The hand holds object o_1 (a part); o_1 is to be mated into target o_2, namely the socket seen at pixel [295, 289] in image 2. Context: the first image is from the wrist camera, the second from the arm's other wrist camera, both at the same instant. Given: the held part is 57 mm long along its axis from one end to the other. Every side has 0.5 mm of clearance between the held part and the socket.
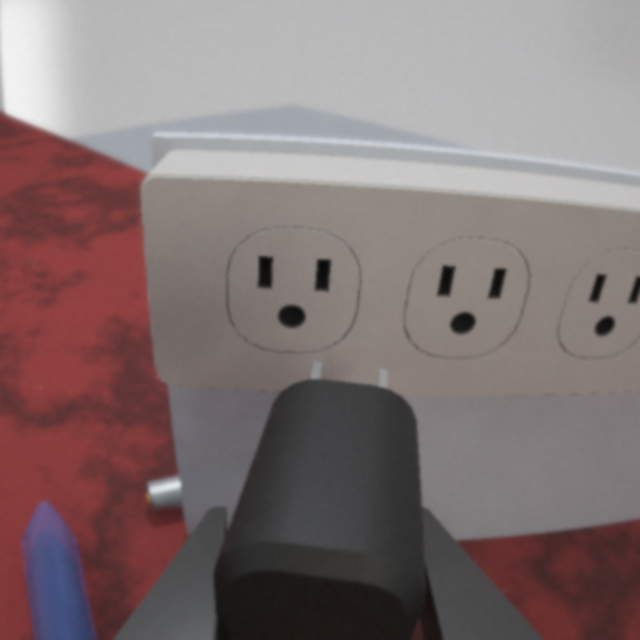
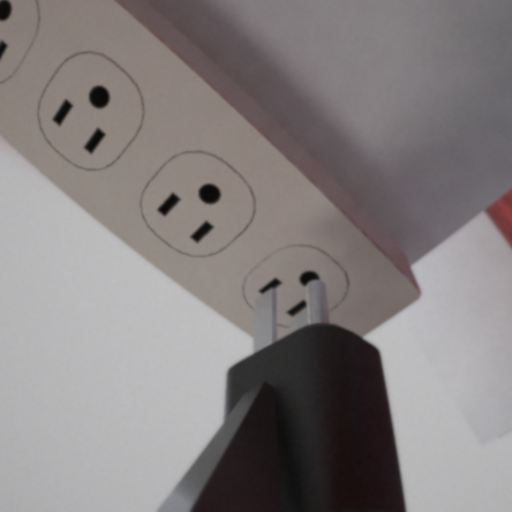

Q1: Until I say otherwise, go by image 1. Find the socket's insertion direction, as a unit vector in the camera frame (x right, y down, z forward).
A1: [0.01, -0.45, 0.90]
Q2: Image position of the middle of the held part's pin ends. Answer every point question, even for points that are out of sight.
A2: (346, 400)
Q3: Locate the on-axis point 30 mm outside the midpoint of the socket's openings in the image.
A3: (290, 376)
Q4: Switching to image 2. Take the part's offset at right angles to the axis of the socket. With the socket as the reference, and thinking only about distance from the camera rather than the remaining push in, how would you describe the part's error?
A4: Closer to the camera than the target
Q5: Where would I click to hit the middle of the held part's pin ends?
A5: (298, 296)
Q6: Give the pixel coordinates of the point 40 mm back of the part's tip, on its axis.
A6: (306, 452)
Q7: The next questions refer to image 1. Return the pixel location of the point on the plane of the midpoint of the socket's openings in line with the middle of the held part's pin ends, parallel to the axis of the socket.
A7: (339, 337)
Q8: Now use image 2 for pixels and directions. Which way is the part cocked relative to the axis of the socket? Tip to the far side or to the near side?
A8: Near side
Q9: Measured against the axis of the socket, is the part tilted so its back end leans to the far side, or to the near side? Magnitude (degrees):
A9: Far side, 11°
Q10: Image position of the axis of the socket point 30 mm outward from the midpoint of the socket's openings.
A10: (298, 360)
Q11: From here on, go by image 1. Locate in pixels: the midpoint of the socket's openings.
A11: (293, 294)
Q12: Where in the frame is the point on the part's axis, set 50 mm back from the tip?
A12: (316, 602)
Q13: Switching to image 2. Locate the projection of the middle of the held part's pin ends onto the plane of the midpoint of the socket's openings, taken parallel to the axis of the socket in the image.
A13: (295, 246)
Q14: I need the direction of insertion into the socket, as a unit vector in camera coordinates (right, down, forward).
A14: [-0.03, -0.51, 0.86]
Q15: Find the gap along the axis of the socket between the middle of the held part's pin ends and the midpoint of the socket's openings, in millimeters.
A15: 23 mm
